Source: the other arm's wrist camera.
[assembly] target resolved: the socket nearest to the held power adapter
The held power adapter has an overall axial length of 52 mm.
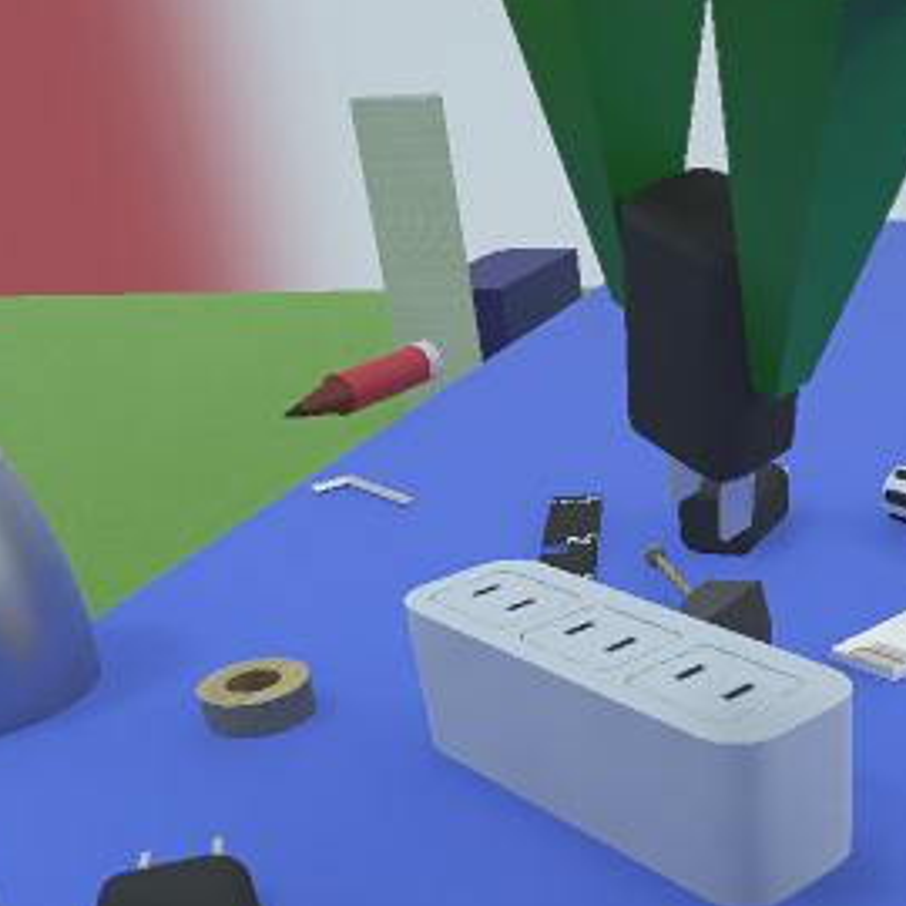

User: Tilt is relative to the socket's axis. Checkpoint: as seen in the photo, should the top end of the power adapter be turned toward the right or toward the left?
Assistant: left
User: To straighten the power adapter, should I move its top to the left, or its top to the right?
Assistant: Top to the left
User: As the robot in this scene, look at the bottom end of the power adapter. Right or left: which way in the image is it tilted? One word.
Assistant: left
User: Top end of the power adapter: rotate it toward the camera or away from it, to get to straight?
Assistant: Away
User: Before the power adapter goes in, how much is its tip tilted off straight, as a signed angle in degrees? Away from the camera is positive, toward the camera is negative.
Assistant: +20°
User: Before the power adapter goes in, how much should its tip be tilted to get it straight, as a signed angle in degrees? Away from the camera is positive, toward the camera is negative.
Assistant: -20°
